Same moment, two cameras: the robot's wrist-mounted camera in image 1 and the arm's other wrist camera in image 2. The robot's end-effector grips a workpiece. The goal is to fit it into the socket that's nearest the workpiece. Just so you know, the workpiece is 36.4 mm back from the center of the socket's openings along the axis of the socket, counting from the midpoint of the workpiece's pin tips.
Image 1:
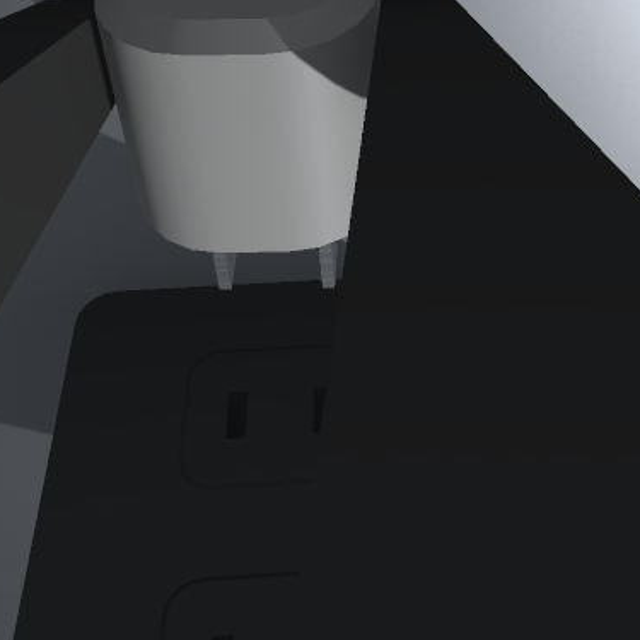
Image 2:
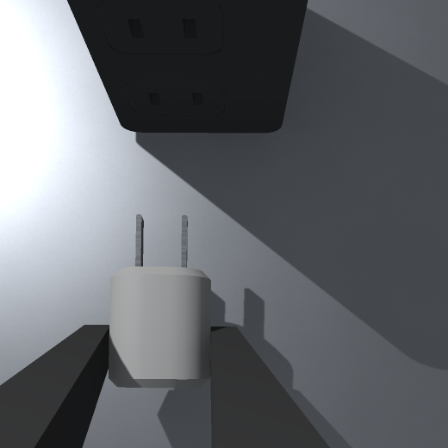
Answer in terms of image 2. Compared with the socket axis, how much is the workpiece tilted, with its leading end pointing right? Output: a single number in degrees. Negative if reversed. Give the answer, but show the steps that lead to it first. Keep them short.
Leading end at (162, 217)
30 mm back along its center line: (160, 322)
If it were straight, that would be at (160, 322)
The difference has a component of 0.3 px right
At about 3.57 px/mm, that's 0.3 / 3.57 = 0.1 mm
Its rear end leans asin(0.1 / 30) = 0° that way
=> 0
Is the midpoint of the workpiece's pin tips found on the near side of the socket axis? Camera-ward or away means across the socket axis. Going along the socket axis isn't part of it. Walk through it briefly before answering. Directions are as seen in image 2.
Image 2: leading end at (162, 217), socket at (176, 99)
Image 1: leading end at (279, 270), socket at (280, 412)
Let g be the gap along the axis, d the offset away from image 2's camera, and s the offset to the right in image 2
s ≈ -3.4 mm
In image 2 it looks 31.6 mm out along the axis: 0.9 g + 0.43 d = 31.6
In image 1 it looks 16.8 mm out along the axis: 0.55 g + 0.81 d + 0.22 s = 16.8
Solving: g = 36.7 mm, d = -3.2 mm
=> yes
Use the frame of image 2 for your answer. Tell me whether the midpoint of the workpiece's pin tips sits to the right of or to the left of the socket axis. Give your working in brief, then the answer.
Leading end at (162, 217), socket at (176, 99)
Gap along the axis ≈ 36.4 mm
Pushed straight in, it lands at (164, 93)
Its miss has a component of 11.8 px left
Scale that way ≈ 3.44 px/mm
Offset = 11.8 / 3.44 = 3.4 mm
=> left
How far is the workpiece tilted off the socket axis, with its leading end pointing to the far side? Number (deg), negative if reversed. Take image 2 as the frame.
-1
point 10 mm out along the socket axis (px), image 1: (274, 372)
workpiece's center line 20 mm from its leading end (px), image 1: (264, 156)
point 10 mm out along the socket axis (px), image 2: (175, 132)
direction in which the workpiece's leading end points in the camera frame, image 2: [0.01, -1.00, 0.06]
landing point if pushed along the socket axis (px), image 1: (301, 430)
